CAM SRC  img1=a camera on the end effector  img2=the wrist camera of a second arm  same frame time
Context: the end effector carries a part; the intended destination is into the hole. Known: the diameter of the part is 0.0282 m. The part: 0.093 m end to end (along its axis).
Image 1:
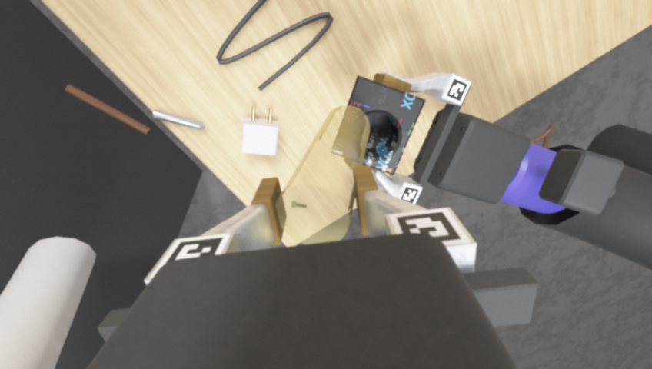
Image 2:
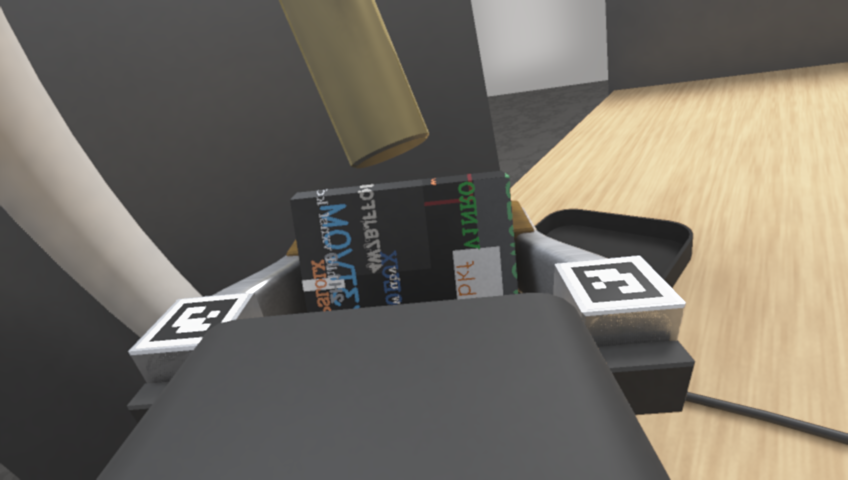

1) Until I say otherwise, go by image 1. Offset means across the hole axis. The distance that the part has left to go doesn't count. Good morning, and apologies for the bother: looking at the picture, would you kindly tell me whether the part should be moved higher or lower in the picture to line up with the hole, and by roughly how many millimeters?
Lower, by 6.6 mm
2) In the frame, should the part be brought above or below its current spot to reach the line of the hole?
Below
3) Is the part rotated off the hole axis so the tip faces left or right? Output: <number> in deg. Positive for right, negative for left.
6
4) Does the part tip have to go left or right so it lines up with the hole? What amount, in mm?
Right, 18.7 mm
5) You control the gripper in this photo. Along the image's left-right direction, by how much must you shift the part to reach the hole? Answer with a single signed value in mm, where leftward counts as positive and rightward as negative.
-18.7 mm
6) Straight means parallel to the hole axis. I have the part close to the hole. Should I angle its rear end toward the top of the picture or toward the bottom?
Top
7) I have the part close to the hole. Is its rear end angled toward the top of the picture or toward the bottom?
Bottom
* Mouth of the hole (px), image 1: (376, 136)
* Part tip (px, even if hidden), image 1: (347, 127)
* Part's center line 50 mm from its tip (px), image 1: (332, 163)
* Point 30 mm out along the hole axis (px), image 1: (379, 142)
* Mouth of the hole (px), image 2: (386, 183)
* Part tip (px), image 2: (391, 153)
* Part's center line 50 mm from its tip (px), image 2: (329, 7)
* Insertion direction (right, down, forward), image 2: [0.11, 0.98, 0.14]
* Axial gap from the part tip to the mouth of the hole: 9.9 mm
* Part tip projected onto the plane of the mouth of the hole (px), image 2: (394, 183)
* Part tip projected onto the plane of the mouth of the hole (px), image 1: (347, 125)
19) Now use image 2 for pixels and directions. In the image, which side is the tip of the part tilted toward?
Right
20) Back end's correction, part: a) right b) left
a
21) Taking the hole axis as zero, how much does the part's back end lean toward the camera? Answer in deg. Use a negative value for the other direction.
-3
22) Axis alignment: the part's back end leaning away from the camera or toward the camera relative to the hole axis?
Away
